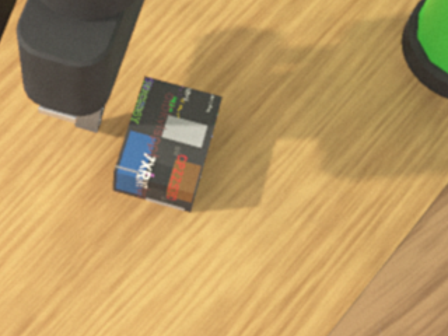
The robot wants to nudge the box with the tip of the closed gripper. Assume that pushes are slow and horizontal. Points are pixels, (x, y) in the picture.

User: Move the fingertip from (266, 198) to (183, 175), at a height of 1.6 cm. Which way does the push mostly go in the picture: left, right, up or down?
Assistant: left

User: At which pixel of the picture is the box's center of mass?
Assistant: (167, 143)

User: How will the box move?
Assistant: It slides, and turns clockwise by about 15° (seen from above).
